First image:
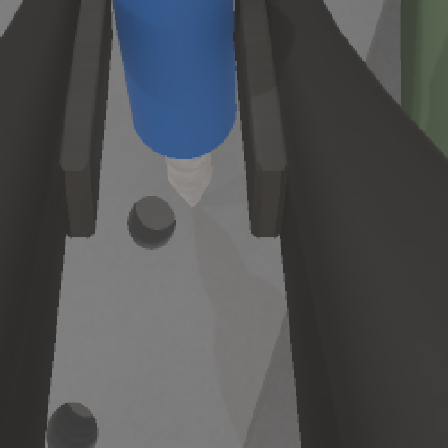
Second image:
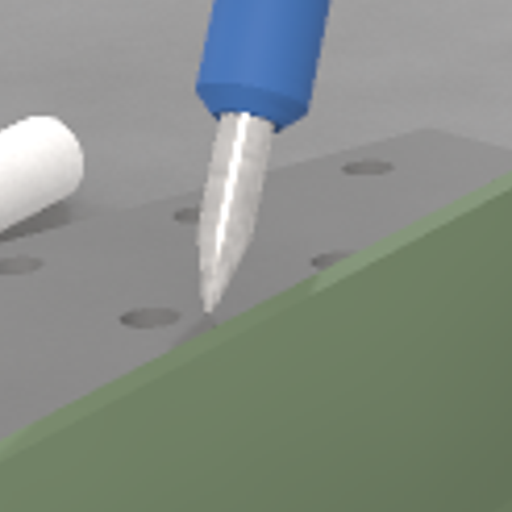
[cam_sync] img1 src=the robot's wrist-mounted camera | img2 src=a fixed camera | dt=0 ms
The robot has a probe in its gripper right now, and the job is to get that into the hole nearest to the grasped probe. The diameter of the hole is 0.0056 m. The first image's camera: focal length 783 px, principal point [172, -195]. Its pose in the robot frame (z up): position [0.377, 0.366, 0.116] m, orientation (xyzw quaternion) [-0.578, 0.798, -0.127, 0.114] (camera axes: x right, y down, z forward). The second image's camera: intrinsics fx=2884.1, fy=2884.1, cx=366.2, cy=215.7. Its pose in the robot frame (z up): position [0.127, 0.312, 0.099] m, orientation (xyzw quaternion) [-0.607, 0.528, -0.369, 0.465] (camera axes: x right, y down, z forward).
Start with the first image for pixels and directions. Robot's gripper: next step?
Swing the probe's back end 33° toward the bottom of the picture, pivoting on its tip. Shift the probe 4.9 mm left and 2.0 mm toward the bottom of the picture. Then guide it straight in.
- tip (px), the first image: [193, 204]
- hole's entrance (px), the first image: [151, 222]
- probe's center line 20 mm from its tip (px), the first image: [183, 109]
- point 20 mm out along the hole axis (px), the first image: [138, 258]
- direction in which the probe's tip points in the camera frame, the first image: [0.06, 0.79, 0.61]
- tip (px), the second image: [208, 313]
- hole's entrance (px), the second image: [150, 317]
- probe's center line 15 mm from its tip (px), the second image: [240, 154]
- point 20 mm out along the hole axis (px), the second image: [135, 102]
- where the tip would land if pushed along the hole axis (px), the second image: [208, 317]
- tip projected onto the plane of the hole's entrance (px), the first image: [193, 203]
